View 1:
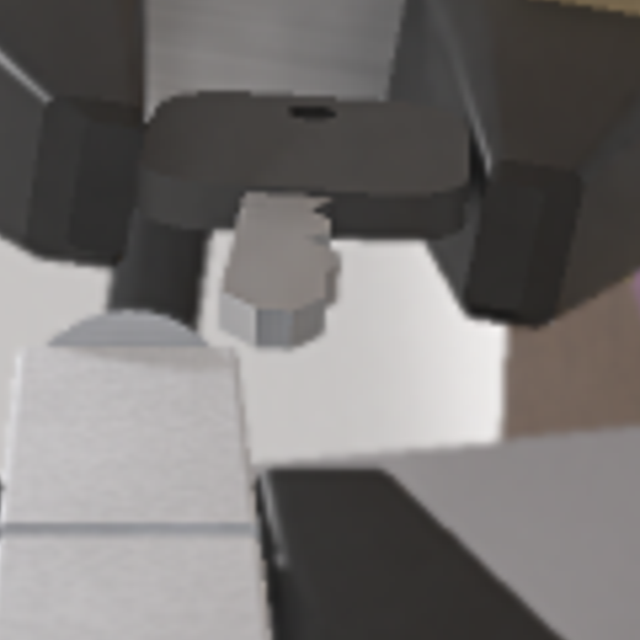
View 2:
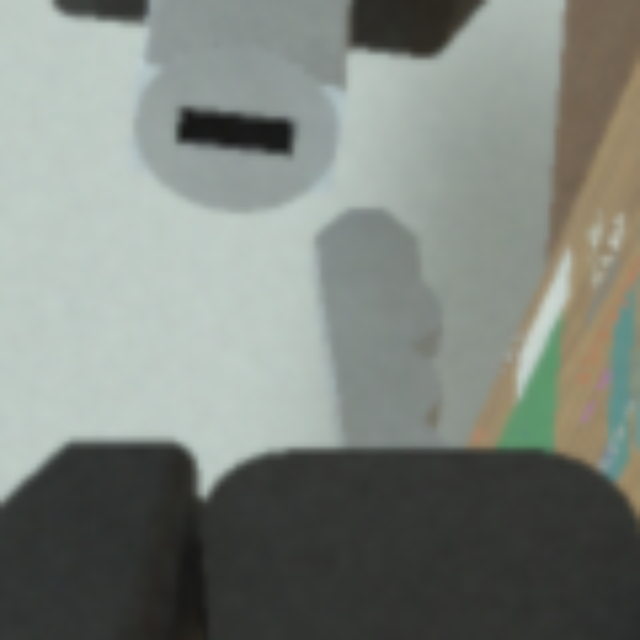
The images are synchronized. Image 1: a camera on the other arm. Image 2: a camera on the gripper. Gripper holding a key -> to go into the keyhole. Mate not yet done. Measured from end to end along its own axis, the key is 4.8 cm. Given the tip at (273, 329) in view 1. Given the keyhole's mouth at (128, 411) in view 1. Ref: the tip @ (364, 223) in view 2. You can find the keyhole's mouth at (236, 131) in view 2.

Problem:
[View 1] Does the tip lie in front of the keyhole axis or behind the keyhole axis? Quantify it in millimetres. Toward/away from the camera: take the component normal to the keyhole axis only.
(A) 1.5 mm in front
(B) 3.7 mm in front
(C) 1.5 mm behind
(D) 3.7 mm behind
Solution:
B
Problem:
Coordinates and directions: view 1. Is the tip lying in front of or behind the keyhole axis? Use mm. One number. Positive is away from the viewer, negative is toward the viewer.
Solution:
-3.7
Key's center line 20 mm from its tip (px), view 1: (293, 226)
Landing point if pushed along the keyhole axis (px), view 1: (276, 344)
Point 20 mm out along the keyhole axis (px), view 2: (213, 330)
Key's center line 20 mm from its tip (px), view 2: (400, 433)
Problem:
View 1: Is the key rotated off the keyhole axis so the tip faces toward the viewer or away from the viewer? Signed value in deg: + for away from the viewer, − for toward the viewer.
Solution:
-1
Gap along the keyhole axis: 2.4 mm
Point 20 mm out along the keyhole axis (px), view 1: (128, 296)
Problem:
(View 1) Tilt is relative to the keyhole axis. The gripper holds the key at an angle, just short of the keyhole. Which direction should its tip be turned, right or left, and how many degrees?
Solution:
Right, 7 degrees
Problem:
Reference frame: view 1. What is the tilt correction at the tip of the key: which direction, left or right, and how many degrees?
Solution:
Right, 7°
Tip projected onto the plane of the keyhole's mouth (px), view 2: (364, 201)
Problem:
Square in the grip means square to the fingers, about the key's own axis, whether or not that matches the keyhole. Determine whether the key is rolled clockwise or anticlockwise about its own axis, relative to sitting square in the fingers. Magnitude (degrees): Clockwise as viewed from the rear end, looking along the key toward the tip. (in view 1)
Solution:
7 deg clockwise
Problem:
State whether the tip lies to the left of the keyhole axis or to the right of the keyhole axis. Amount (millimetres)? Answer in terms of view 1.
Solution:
9.4 mm right
